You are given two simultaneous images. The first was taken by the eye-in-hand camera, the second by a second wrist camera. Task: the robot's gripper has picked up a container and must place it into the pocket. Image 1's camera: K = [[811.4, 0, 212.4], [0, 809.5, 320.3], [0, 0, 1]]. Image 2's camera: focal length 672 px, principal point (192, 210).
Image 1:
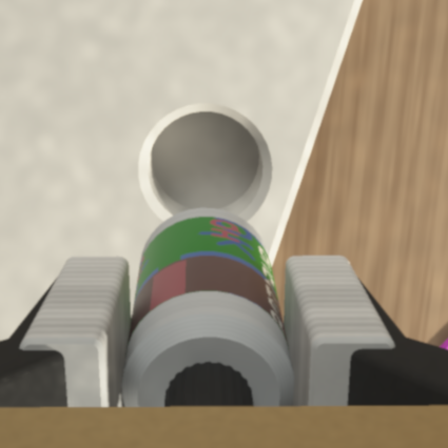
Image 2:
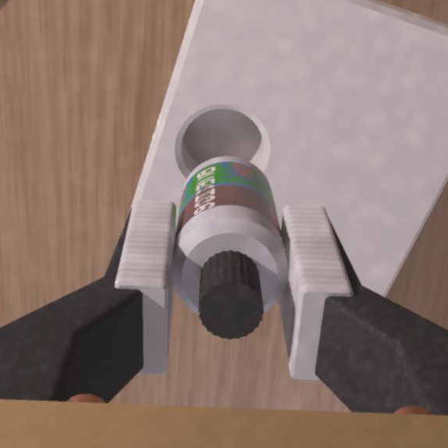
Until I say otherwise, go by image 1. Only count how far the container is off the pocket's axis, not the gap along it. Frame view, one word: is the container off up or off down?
down
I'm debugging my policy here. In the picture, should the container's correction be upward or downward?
Upward
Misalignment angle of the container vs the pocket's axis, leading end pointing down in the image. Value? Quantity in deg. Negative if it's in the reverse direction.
-4
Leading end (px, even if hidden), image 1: (204, 264)
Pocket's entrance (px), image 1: (205, 171)
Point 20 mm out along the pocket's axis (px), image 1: (205, 195)
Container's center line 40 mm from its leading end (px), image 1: (208, 395)
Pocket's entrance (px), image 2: (222, 150)
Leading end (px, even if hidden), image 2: (226, 197)
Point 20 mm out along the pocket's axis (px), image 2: (223, 176)
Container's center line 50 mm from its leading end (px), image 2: (230, 302)
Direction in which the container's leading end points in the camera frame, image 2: [0.03, -0.37, 0.93]
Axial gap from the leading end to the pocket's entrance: 44.9 mm
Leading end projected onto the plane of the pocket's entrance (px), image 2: (223, 133)
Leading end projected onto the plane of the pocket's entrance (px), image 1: (204, 196)
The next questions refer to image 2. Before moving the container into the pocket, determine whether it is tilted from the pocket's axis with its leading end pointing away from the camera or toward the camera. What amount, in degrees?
Away, 4°
